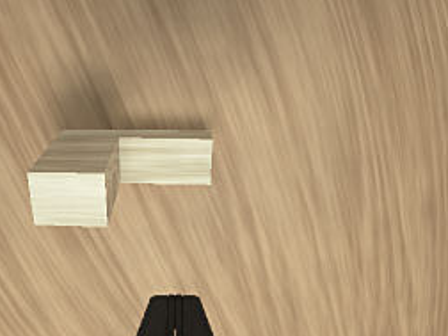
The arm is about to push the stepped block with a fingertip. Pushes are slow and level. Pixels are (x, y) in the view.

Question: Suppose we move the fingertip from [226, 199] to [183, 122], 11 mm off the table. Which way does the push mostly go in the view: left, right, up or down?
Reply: up

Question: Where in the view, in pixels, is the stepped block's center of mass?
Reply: [105, 167]

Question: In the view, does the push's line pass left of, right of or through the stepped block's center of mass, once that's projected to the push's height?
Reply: Right of it

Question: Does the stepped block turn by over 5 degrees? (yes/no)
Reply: yes
